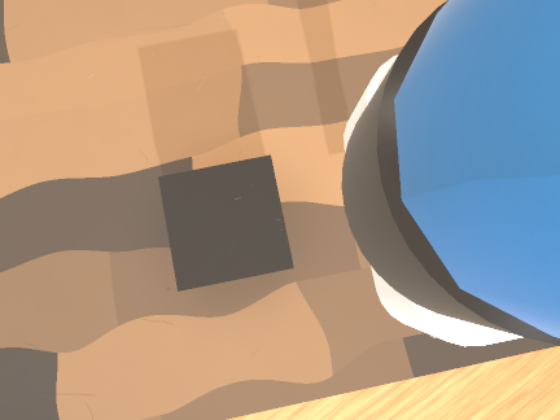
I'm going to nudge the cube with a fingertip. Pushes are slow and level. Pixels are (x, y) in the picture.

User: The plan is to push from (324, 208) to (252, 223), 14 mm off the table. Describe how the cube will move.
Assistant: It slides along with almost no turn.
